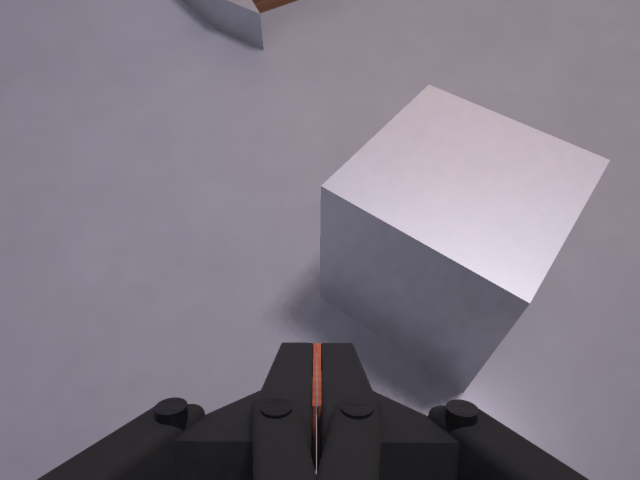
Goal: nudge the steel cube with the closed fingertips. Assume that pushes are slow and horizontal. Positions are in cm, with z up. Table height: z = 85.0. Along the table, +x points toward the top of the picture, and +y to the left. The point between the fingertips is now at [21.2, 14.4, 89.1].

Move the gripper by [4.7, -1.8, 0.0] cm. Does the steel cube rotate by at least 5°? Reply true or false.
true

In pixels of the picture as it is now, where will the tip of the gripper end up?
[384, 222]

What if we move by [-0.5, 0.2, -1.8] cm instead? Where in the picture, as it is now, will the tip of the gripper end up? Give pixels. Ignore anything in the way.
[306, 441]

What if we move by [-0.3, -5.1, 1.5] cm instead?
[594, 382]

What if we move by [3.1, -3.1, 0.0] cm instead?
[440, 270]

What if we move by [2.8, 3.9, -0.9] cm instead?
[170, 297]

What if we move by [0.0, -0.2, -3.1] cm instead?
[324, 432]

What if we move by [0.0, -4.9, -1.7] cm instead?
[519, 417]

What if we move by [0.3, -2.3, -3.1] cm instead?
[401, 419]
